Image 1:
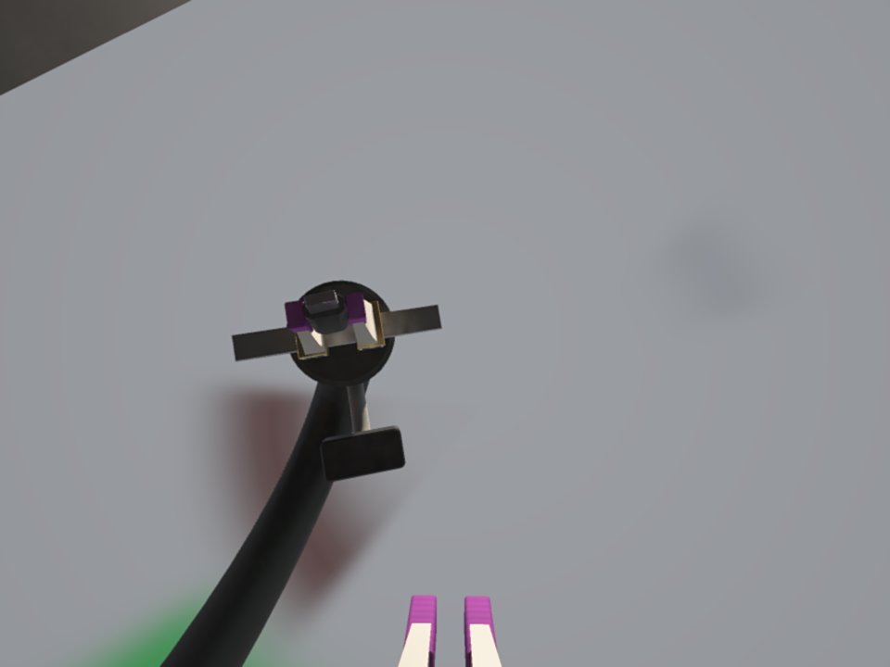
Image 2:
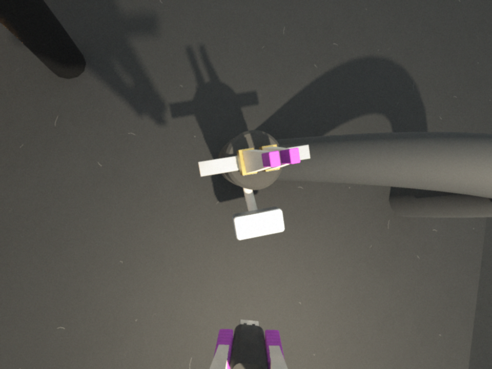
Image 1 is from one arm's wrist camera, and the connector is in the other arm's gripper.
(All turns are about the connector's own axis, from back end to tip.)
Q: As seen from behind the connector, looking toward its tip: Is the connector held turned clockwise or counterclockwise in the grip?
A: clockwise

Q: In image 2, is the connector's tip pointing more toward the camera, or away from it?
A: away
